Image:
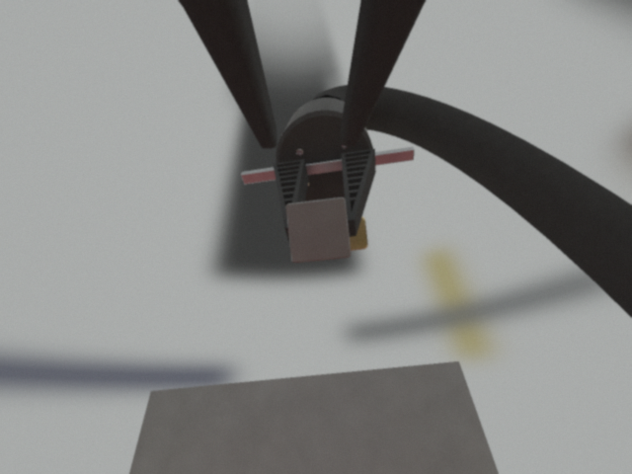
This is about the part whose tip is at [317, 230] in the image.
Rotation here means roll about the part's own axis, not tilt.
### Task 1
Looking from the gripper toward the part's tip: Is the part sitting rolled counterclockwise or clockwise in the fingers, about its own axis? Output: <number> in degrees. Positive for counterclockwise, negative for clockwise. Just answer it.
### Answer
0
